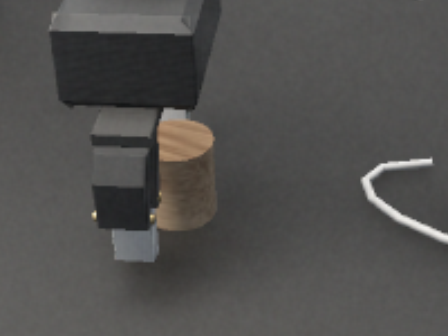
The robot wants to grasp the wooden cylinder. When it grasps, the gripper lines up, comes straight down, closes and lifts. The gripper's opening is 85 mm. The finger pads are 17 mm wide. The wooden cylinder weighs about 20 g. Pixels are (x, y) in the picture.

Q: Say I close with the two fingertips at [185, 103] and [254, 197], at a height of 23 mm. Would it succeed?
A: No.
